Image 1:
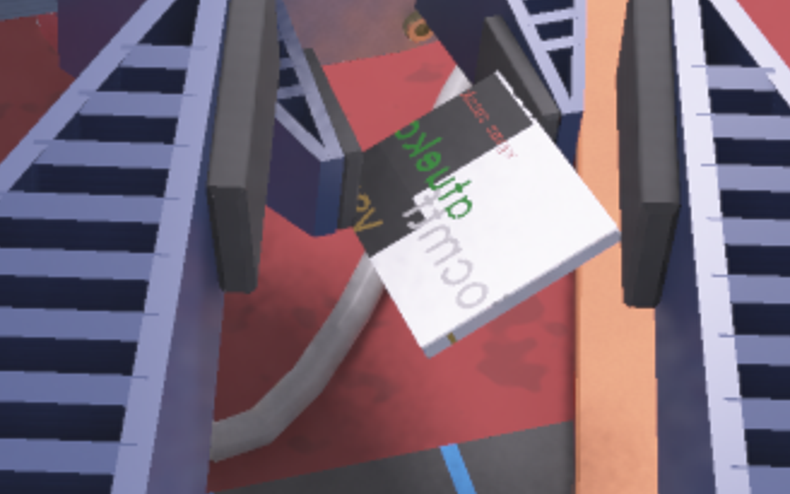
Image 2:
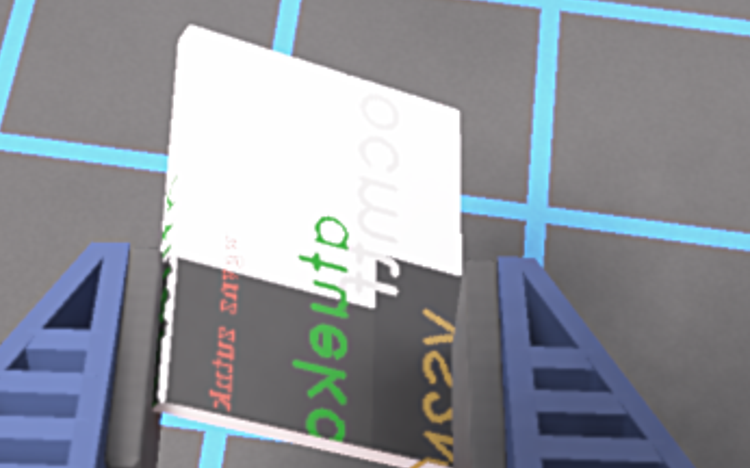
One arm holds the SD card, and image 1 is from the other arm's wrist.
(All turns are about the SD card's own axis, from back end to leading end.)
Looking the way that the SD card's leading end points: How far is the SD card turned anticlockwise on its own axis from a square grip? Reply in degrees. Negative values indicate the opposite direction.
-25
